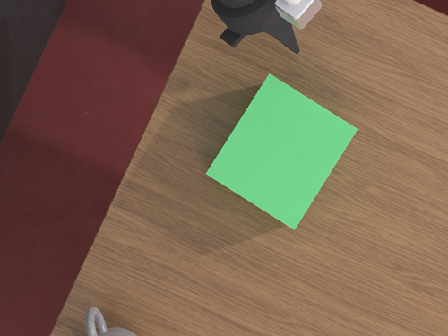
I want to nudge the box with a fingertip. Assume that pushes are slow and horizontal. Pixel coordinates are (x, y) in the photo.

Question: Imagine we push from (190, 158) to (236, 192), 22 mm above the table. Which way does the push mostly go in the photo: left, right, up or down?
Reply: right

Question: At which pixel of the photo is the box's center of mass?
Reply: (279, 152)

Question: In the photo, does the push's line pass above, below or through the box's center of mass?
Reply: Below it

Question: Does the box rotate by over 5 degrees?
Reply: Yes.
